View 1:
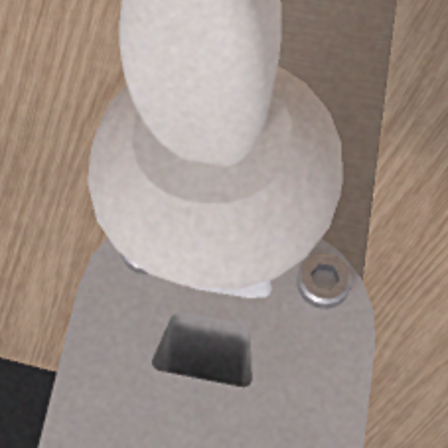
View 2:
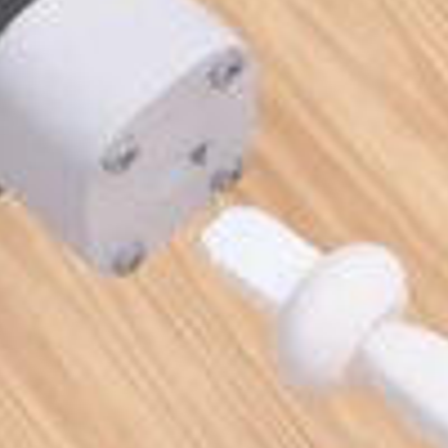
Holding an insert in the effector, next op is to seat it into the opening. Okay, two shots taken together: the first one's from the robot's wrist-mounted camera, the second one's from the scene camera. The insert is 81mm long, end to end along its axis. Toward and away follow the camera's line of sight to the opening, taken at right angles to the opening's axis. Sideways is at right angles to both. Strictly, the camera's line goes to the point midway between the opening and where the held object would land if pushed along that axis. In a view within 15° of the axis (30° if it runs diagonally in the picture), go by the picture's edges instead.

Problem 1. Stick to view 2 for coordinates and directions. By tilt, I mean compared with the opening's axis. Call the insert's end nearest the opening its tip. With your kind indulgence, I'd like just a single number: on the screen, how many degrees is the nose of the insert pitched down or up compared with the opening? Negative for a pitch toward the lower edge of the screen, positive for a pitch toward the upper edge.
-6°
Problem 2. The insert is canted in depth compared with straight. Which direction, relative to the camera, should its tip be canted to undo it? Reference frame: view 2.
Away from the camera
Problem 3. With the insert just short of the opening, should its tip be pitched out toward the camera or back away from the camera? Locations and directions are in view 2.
Back away from the camera
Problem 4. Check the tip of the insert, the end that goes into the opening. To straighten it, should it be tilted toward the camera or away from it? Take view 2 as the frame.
Away from it
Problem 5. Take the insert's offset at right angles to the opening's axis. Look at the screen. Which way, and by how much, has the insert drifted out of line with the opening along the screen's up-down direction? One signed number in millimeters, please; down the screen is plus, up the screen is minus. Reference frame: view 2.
+2.3 mm
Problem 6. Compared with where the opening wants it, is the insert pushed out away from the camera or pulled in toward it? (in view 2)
Pushed out
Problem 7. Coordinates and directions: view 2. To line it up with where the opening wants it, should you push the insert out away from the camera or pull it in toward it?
Pull in
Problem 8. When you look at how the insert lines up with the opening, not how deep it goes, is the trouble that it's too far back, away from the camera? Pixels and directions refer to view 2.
Yes
